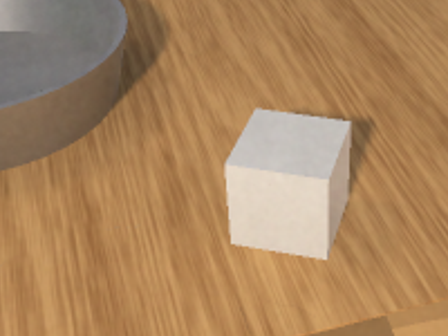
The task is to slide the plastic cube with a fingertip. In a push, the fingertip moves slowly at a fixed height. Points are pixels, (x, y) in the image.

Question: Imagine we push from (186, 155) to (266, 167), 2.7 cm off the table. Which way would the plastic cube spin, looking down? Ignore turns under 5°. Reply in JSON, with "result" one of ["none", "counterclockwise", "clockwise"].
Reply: {"result": "none"}

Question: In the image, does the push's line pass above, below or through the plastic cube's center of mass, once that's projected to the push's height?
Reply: Through it

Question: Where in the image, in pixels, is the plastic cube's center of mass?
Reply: (290, 182)

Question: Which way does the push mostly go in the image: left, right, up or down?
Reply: right
